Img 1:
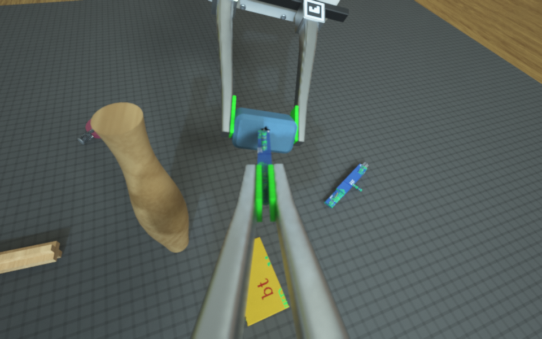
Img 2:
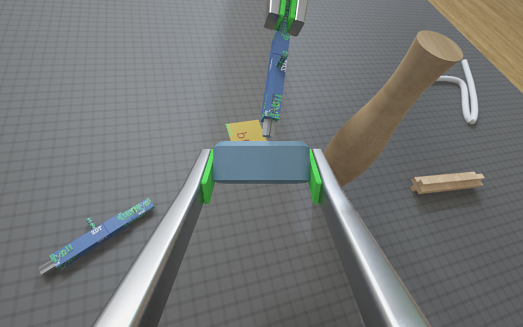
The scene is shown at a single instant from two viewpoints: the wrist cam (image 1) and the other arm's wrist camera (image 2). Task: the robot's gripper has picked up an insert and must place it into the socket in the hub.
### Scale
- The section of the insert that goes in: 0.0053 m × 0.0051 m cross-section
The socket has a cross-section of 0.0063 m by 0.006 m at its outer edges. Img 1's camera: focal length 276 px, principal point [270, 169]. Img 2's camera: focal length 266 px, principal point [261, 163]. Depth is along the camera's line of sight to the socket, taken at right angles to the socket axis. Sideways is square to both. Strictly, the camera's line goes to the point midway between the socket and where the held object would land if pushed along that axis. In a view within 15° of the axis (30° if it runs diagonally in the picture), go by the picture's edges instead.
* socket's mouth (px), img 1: [265, 130]
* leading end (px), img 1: [263, 132]
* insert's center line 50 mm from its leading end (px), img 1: [264, 175]
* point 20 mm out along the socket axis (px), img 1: [270, 143]
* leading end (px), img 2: [267, 136]
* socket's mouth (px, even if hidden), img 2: [263, 144]
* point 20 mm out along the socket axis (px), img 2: [263, 99]
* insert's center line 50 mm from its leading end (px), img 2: [281, 35]
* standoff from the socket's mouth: 3 mm
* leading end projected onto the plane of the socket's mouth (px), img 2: [267, 144]
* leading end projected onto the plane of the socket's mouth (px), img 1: [262, 130]
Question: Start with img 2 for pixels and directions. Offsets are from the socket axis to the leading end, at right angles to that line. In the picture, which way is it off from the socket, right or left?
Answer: right
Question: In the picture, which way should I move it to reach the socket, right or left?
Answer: left
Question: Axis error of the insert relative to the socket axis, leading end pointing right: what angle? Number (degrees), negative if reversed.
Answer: -7.7
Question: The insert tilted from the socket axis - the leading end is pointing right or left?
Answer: left
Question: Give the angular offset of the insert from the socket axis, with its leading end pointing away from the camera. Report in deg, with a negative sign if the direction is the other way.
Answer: -3.9
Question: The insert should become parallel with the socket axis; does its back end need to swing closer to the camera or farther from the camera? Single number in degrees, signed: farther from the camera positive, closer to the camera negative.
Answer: -3.9
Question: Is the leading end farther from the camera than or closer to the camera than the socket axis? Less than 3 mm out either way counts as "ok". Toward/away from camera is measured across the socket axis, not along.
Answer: ok
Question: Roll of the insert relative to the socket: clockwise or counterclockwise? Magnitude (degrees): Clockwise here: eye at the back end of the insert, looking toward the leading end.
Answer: Unclear from this view: probably between 10.0 degrees clockwise and 19.0 degrees counterclockwise. A closer look or another angle would help.
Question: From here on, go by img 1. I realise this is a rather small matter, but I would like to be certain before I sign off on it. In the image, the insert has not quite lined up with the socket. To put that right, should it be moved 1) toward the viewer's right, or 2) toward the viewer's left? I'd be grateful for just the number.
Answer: 1
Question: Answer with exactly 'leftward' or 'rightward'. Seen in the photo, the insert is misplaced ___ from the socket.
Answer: leftward
